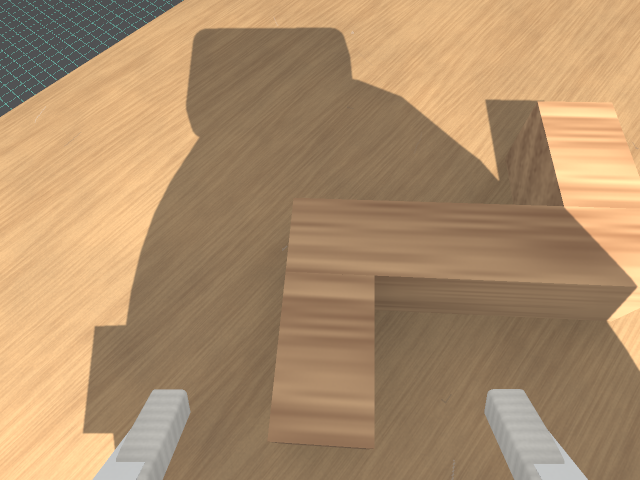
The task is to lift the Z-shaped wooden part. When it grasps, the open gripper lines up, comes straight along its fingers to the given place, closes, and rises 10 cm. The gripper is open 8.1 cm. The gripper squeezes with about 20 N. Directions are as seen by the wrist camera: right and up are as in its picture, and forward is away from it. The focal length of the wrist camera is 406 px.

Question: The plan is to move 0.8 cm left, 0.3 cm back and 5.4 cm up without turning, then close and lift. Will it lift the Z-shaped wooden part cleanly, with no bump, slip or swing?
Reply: No

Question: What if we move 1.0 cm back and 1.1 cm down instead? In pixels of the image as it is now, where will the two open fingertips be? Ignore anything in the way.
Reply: (176, 461) and (502, 462)
